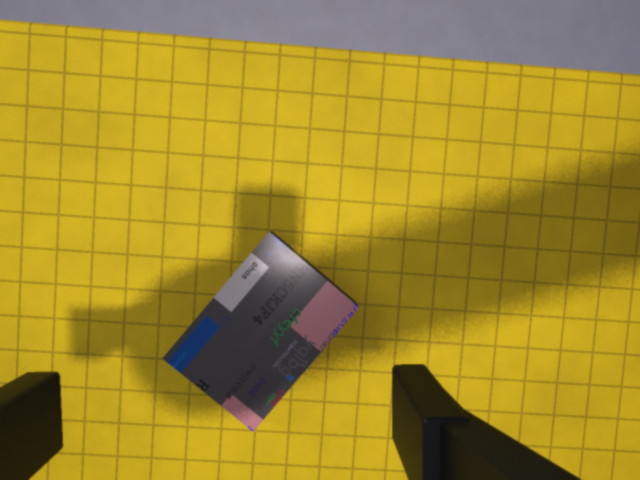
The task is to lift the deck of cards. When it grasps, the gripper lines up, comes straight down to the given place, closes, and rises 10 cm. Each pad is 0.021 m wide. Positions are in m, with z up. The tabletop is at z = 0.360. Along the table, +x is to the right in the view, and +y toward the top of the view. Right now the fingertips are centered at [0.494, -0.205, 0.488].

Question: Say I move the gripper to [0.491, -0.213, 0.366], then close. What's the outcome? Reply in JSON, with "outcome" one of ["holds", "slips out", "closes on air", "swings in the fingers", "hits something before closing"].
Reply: {"outcome": "hits something before closing"}

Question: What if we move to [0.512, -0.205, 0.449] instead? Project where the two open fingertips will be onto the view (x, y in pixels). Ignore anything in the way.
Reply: [166, 364] and [416, 359]

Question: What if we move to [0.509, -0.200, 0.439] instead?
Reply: [168, 344] and [403, 339]

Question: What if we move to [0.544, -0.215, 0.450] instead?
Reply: [247, 388] and [495, 383]

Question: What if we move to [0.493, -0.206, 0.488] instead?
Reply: [57, 412] and [386, 404]
